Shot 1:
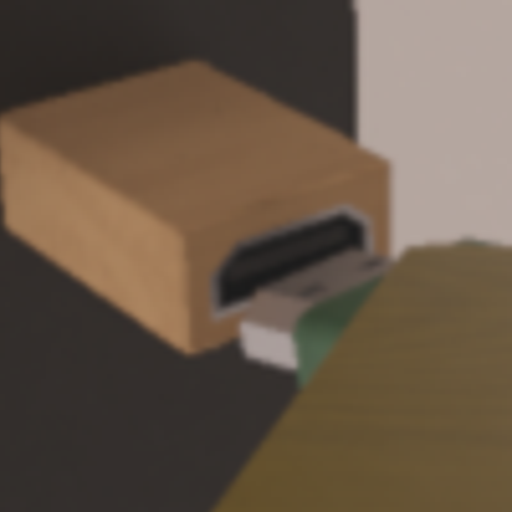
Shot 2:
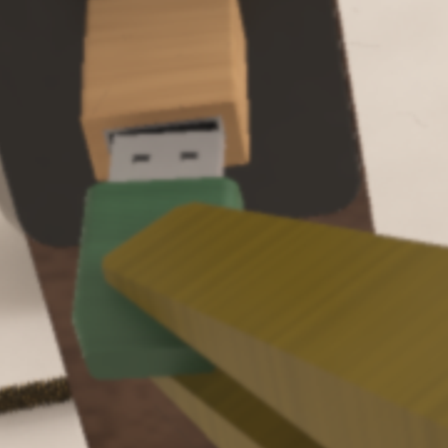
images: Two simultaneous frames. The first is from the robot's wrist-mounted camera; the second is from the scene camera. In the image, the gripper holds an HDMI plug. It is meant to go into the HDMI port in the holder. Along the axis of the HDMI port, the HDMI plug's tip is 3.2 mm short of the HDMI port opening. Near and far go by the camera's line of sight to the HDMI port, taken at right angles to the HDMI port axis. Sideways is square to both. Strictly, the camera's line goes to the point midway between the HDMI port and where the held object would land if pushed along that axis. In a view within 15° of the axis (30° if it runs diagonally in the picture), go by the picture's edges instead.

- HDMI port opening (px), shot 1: [293, 256]
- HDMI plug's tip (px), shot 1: [308, 295]
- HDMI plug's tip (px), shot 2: [170, 143]
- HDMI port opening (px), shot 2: [166, 141]
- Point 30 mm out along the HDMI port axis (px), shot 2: [165, 286]
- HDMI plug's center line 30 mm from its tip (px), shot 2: [153, 325]
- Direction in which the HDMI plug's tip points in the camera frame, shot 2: [-0.03, -0.83, 0.56]
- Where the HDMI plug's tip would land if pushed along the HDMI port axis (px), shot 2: [170, 129]
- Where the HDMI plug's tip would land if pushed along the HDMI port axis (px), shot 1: [284, 280]
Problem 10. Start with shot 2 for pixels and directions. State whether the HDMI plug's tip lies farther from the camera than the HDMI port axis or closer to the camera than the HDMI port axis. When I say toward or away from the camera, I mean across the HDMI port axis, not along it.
Closer
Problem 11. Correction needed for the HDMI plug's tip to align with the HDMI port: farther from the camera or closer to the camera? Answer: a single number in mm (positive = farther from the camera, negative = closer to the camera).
+2.0
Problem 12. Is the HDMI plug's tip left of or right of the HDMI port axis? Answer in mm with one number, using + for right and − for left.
+0.6
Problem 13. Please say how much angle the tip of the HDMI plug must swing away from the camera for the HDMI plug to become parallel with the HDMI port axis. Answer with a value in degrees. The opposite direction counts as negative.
+12
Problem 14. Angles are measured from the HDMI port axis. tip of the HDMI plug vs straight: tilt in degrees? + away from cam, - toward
-12°
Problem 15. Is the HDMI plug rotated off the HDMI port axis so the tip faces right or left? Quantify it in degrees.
Right, 4°
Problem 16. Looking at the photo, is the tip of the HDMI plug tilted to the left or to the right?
To the right.
